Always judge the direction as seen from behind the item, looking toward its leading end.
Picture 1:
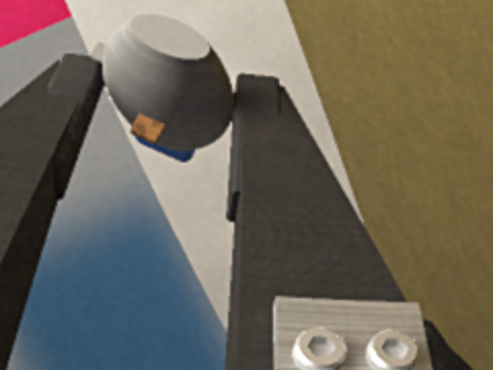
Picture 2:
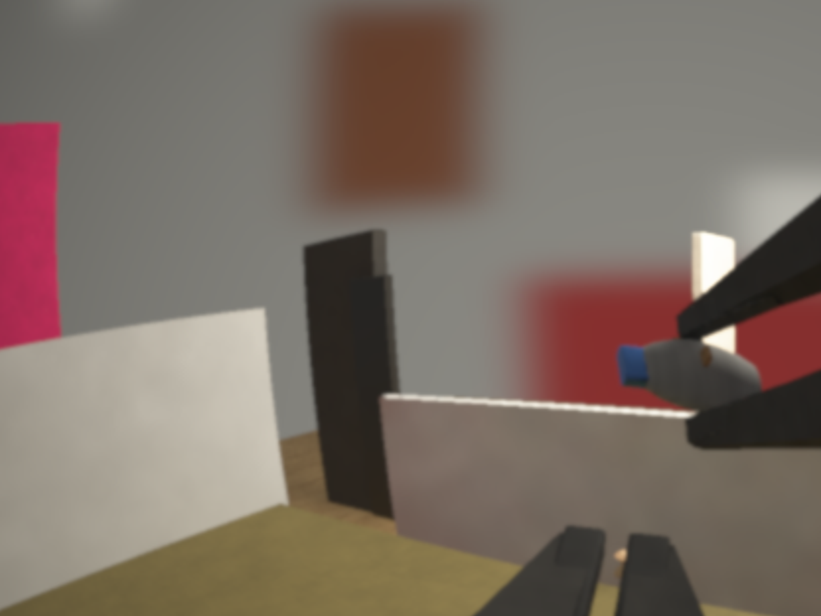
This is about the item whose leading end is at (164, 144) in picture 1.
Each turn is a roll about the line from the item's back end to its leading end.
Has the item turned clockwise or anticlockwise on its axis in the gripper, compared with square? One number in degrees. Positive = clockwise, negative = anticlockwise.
18

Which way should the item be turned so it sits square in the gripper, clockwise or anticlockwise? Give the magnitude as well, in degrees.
anticlockwise, 18°
